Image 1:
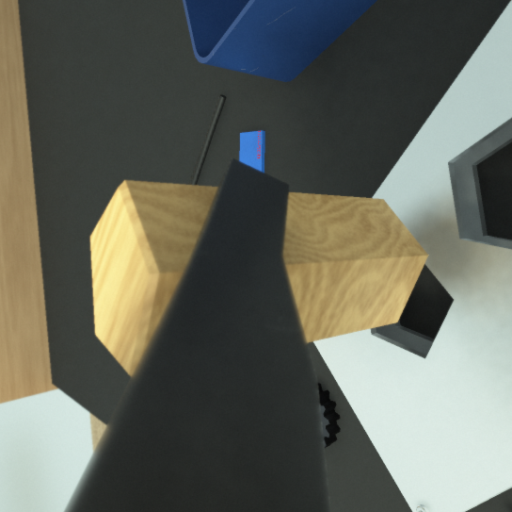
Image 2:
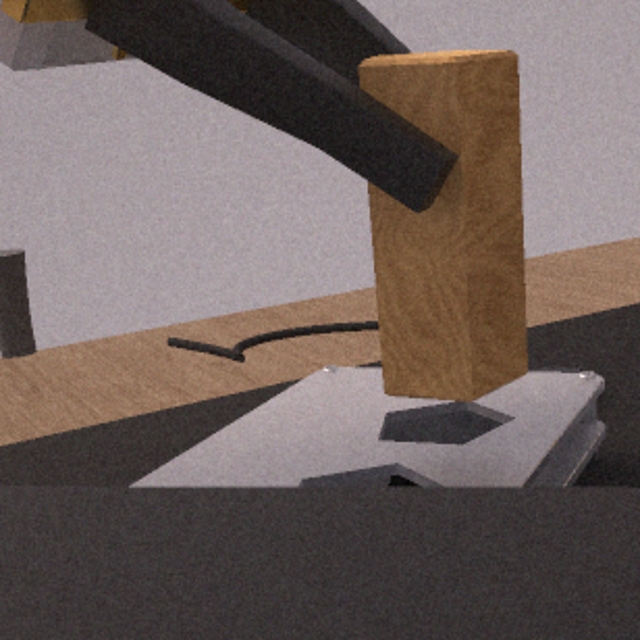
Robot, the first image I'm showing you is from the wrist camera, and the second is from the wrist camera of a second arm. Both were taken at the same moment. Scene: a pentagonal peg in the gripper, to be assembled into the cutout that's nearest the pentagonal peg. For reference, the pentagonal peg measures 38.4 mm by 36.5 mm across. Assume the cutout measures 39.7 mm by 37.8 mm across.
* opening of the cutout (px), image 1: (401, 301)
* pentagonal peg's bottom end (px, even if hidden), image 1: (377, 261)
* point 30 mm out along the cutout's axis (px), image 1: (342, 316)
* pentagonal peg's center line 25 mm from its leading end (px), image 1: (320, 265)
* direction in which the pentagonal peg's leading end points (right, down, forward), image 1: [0.75, -0.01, 0.67]
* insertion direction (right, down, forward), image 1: [0.74, -0.06, 0.67]
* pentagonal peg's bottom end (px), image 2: (450, 380)
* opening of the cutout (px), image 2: (441, 422)
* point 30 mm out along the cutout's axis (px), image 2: (433, 317)
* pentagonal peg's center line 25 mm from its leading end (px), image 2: (445, 286)
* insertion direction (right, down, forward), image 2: [0.08, 0.95, 0.31]
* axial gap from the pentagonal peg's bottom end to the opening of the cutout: 16.7 mm
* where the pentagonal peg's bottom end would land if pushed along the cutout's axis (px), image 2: (455, 440)
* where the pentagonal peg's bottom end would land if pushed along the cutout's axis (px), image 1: (408, 257)

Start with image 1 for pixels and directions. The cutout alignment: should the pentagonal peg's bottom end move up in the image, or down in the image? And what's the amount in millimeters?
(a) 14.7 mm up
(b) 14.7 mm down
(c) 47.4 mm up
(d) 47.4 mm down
b

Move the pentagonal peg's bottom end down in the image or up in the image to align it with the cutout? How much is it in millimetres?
14.7 mm down

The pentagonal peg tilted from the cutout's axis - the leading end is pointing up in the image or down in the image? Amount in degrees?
3° down

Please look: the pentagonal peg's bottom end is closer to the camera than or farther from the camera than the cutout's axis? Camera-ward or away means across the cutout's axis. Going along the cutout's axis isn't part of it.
closer

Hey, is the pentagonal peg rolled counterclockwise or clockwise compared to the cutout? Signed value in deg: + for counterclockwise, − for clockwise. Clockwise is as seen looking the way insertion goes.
0

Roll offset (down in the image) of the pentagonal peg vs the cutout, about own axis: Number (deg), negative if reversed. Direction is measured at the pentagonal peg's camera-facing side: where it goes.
0
